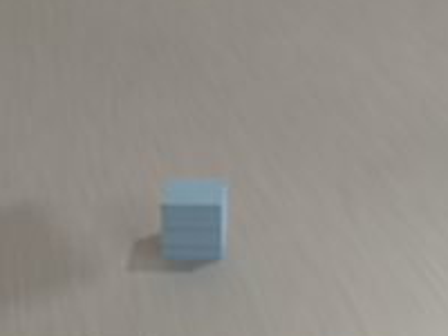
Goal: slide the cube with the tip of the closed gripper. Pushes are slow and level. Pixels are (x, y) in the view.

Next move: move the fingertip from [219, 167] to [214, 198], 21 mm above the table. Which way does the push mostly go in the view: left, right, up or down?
down

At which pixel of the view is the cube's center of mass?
[194, 218]

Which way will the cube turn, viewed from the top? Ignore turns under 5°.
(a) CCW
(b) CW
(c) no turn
b
